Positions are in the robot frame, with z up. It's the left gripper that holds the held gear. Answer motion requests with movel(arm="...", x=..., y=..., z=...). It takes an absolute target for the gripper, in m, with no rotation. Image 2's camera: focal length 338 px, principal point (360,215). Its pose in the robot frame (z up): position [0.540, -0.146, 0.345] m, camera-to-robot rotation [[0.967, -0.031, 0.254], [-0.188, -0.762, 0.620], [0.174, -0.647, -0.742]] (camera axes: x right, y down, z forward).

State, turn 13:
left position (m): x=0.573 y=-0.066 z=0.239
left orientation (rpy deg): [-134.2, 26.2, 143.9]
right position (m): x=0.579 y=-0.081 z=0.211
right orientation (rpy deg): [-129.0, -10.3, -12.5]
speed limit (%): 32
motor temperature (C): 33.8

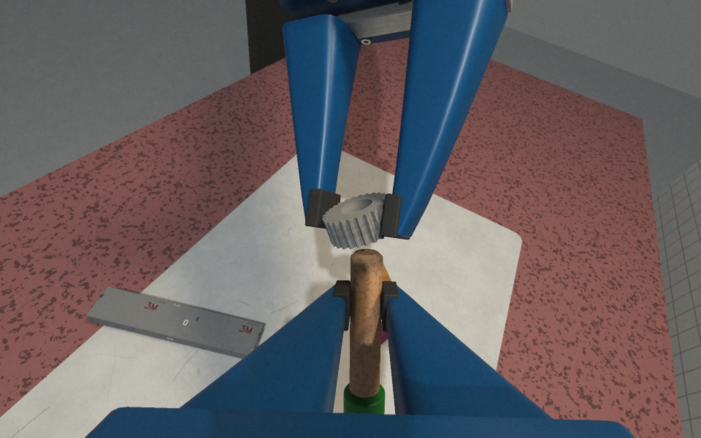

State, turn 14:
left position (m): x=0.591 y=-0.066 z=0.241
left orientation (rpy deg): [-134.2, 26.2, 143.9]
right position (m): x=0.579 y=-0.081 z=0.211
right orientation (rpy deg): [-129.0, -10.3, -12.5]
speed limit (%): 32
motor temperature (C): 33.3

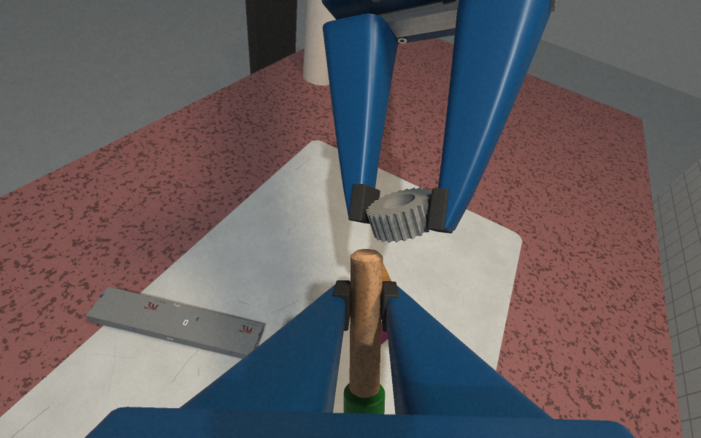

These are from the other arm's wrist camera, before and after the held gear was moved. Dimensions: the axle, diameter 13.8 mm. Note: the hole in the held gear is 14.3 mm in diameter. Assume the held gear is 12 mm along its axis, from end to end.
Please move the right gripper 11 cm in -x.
movel(arm="right", x=0.469, y=-0.081, z=0.211)

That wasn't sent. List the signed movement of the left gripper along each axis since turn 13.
x=0.018 y=0.000 z=0.002
